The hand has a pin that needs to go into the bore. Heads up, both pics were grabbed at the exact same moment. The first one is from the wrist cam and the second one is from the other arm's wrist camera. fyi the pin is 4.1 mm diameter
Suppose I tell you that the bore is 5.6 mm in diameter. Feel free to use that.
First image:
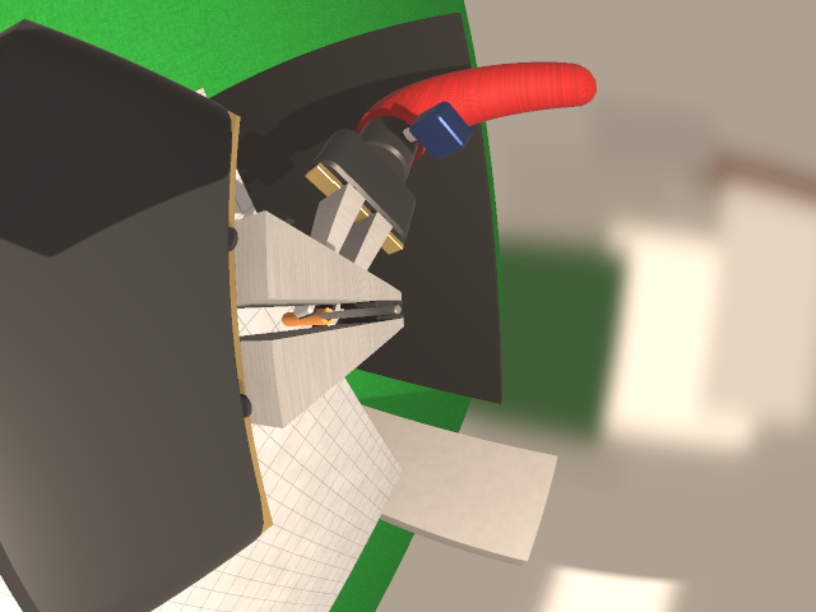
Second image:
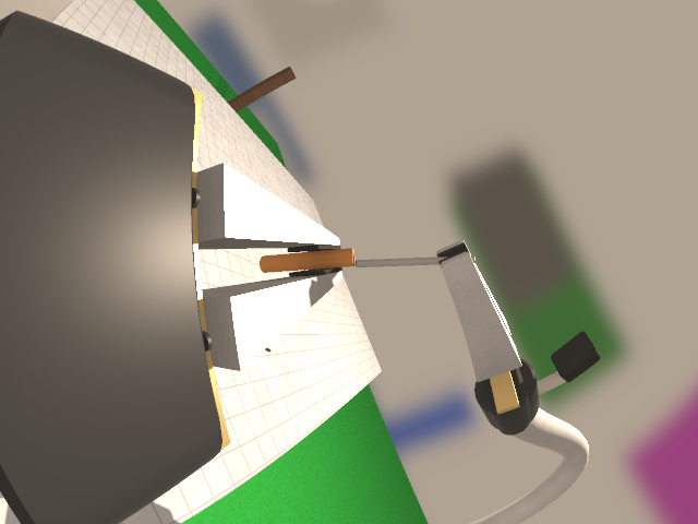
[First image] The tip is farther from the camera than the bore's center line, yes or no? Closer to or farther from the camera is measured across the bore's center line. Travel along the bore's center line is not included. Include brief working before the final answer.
The first image: tip at (322, 316), bore at (328, 316)
The second image: tip at (355, 263), bore at (353, 257)
Let g be the gap along the axis, d the offset away from the first image's camera, and s the offset downward in the first image
s ≈ -0.4 mm
In the first image it looks -3.1 mm out along the axis: 0.55 g + 0.83 d = -3.1
In the second image it looks 1.0 mm out along the axis: 0.99 g - 0.08 d + 0.11 s = 1.0
Solving: g = 0.7 mm, d = -4.2 mm
=> No
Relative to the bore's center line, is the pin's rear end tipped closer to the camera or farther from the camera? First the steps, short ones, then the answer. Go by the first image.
If it were straight, the pin would be seen about 33° from end-on
It's seen about 30° from end-on
Its rear end leans 33 - 30 = 3° closer to the camera, so its tip points farther from the camera
=> Closer
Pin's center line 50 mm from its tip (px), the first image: (376, 311)
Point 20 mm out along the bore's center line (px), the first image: (348, 314)
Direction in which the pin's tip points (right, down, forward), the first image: [-0.69, 0.07, 0.72]
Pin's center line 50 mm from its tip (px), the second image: (447, 260)
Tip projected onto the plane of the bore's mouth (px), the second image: (354, 263)
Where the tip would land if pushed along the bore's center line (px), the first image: (322, 316)
